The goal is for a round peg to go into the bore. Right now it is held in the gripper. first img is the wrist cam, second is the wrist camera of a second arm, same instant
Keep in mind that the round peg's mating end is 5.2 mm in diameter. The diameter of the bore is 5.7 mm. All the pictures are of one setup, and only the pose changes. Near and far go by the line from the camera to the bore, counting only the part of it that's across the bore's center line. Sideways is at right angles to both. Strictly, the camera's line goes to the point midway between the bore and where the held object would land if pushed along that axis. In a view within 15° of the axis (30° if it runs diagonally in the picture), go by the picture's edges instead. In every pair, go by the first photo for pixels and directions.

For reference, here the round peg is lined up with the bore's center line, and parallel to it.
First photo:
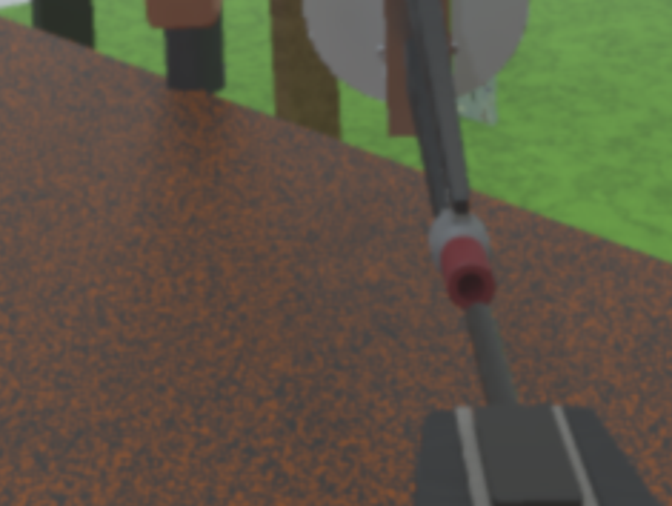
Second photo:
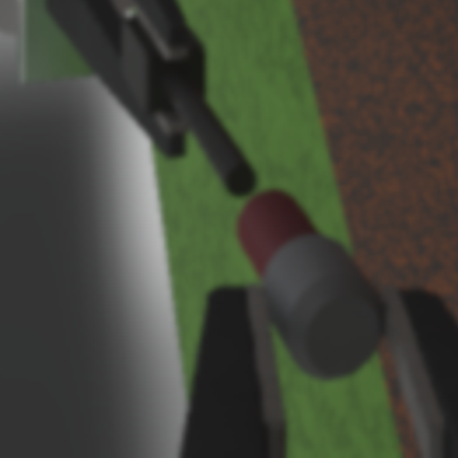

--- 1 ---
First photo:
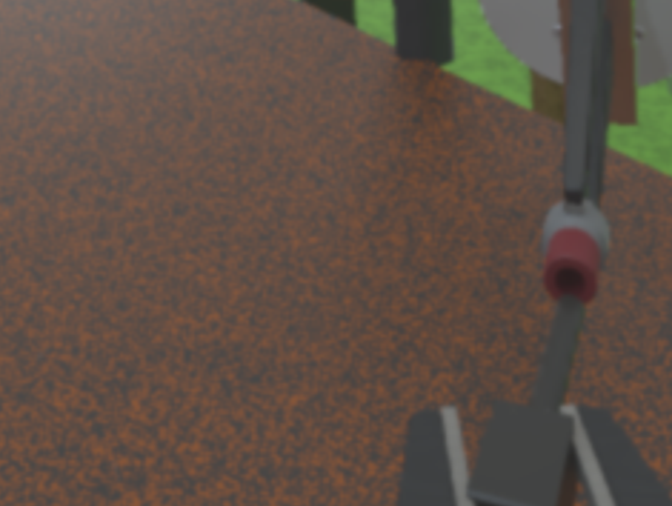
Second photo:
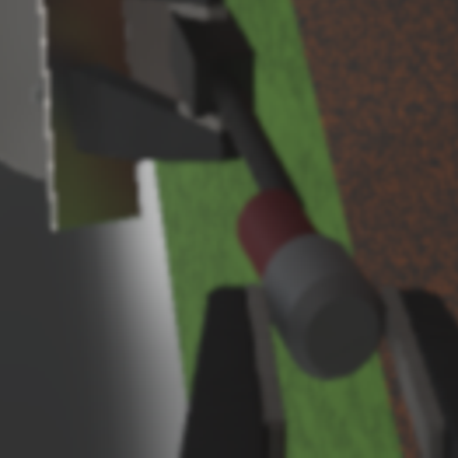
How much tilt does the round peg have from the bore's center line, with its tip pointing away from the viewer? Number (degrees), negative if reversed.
-4.3
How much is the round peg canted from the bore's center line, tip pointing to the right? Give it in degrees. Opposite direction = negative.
3.7
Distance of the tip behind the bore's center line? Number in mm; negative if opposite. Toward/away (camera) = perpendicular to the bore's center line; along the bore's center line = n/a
3.8

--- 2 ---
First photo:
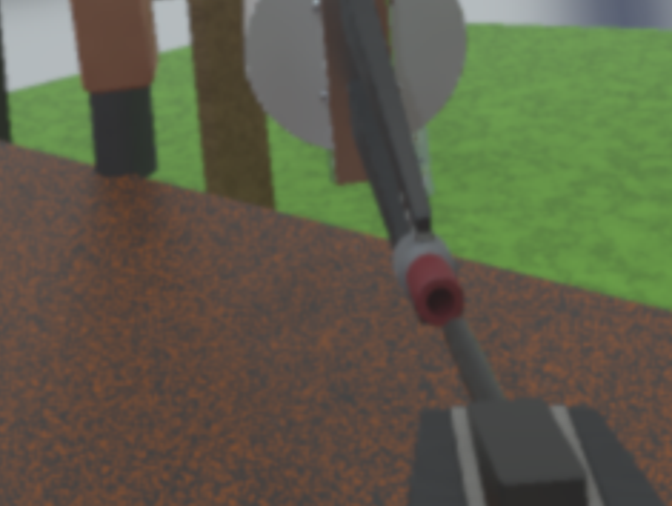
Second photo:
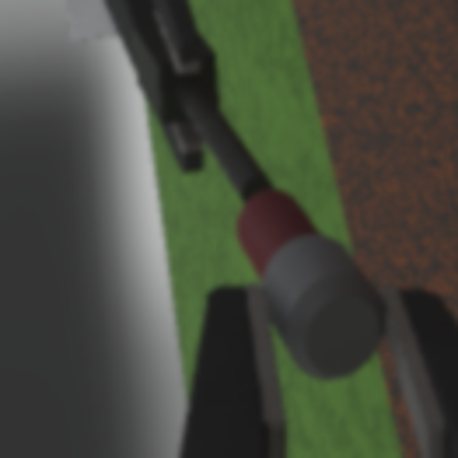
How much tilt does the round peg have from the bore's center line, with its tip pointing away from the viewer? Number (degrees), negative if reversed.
0.0
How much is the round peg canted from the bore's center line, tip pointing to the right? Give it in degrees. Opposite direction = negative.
0.0
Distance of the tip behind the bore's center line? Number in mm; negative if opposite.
2.1

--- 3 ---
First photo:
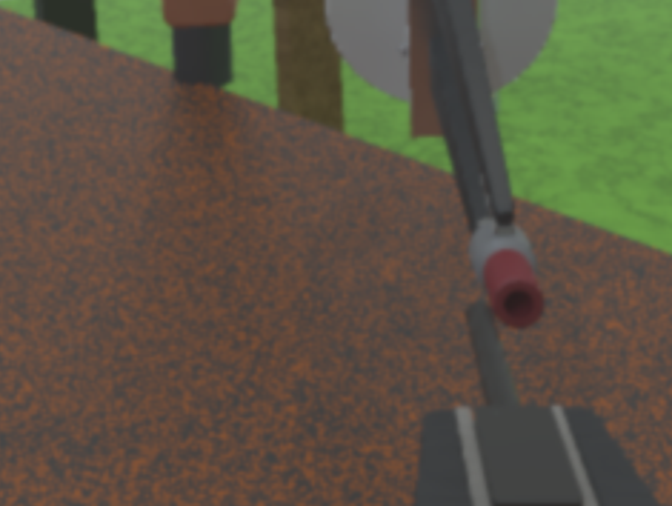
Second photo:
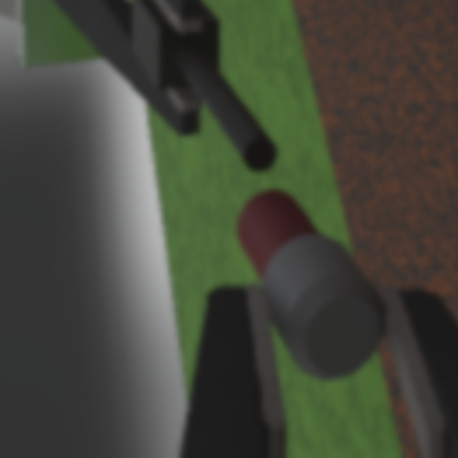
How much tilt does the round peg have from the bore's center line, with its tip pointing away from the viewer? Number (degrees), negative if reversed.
0.0
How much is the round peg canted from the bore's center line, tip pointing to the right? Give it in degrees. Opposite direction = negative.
0.0

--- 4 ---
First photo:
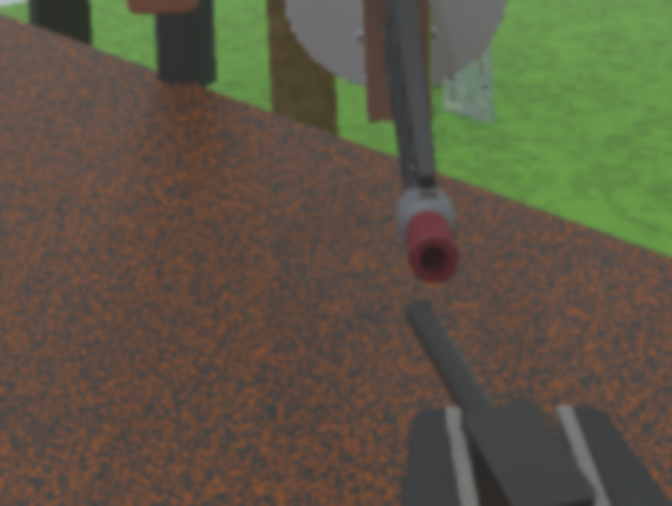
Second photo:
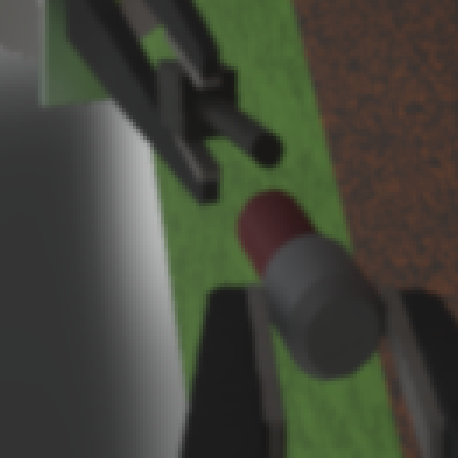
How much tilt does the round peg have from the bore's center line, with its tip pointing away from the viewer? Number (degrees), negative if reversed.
-4.8
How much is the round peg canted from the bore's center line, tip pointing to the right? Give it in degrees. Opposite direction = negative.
-14.2
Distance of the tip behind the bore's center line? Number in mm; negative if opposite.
3.9

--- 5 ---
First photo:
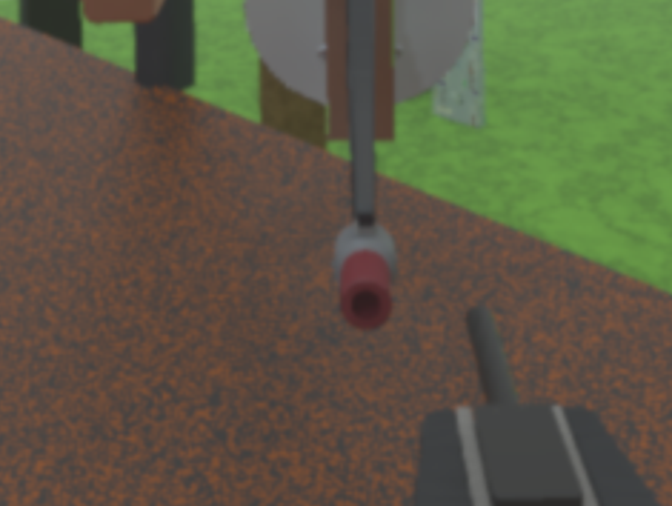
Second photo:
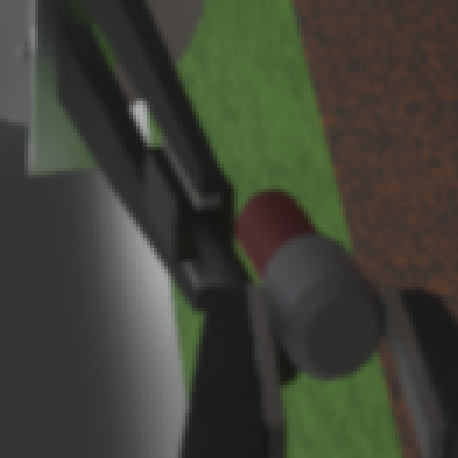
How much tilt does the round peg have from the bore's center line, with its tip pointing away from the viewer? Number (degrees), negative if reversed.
0.7
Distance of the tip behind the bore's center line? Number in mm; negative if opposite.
5.2
